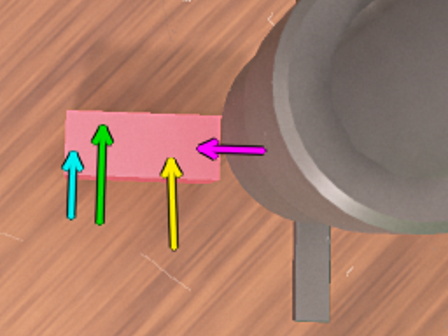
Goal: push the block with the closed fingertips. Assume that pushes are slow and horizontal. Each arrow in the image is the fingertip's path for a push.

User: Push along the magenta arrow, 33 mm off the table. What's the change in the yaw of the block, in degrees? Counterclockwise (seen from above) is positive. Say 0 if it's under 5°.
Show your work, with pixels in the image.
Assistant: The push goes from (262, 150) to (200, 148).
In the image, it goes mostly left.
The center of mass is at (139, 148).
The push's line passes through the center of mass.
Pushing left, through the center of mass, slides it with almost no turn.
Answer: 0
